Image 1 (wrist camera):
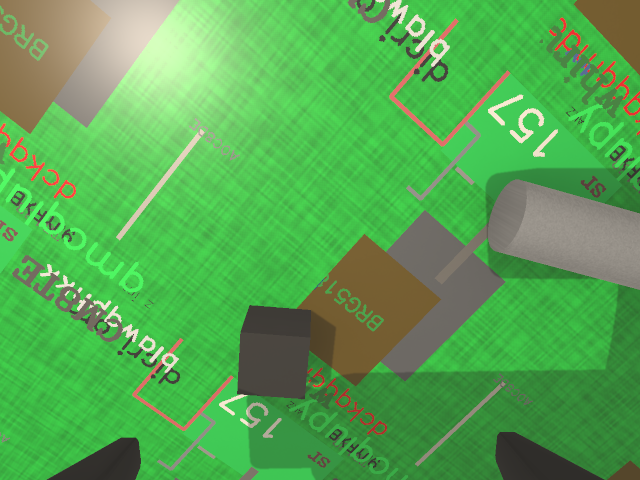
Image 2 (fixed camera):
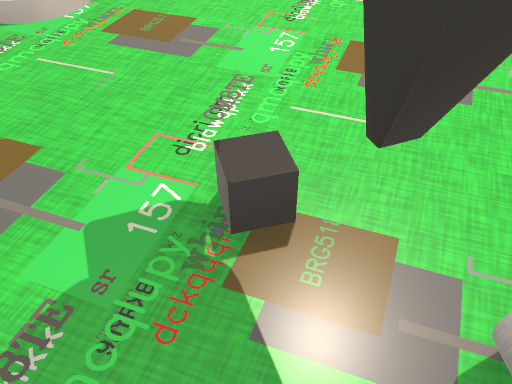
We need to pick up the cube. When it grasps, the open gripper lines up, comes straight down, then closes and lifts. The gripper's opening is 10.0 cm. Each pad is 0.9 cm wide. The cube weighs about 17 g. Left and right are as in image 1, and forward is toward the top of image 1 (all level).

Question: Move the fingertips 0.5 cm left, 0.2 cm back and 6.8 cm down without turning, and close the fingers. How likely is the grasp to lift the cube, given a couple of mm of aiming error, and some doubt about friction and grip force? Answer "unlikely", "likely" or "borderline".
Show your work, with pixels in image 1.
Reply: Open fingertips: (184, 345) and (424, 342)
Their height above the table: 1.2 cm
Way in: clear.
The fingers overlap it by 1.5 cm from their tips.
Width at the pads: 2.6 cm
Once gripped, the pads press on it head-on.
Weight: about 17 g
Center of mass: (275, 350), 0.2 cm horizontally from the middle of where it's gripped
The pads can hold that.
Answer: likely

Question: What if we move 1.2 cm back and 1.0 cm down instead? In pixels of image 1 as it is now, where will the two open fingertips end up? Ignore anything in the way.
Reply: (154, 461) and (480, 456)
